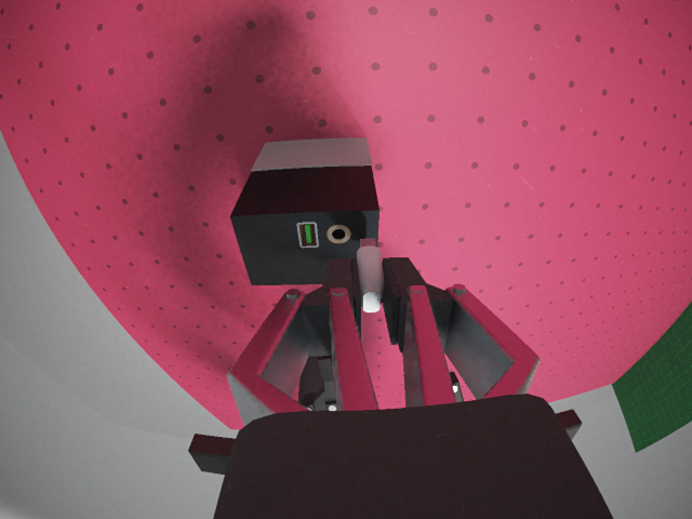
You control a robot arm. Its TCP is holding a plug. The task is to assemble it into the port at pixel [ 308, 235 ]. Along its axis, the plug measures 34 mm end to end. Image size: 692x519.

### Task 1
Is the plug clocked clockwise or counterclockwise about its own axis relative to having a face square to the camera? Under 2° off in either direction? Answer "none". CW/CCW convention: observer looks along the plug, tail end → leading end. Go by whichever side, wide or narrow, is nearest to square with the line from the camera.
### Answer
clockwise

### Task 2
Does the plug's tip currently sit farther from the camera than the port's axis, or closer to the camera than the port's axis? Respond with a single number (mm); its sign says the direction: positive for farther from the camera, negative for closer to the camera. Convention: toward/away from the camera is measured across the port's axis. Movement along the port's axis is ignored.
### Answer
3

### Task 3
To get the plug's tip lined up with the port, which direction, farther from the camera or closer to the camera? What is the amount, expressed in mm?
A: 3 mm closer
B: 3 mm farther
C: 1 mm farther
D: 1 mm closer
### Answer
A

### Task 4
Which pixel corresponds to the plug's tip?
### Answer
x=367, y=249

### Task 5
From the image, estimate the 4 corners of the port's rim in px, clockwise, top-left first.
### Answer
x=298, y=224, x=314, y=223, x=316, y=245, x=302, y=246

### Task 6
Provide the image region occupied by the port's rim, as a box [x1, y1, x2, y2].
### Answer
[298, 223, 316, 246]

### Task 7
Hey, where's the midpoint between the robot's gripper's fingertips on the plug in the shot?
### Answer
x=369, y=279

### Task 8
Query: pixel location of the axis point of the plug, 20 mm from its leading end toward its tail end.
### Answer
x=369, y=278

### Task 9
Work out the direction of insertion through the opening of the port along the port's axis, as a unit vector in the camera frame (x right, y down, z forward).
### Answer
[-0.02, -0.70, 0.72]

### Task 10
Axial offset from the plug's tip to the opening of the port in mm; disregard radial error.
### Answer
7 mm

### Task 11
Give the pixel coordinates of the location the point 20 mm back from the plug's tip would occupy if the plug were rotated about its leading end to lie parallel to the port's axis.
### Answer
x=370, y=278

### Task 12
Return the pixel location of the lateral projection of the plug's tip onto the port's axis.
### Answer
x=306, y=243

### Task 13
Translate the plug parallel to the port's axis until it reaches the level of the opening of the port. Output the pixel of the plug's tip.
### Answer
x=366, y=240
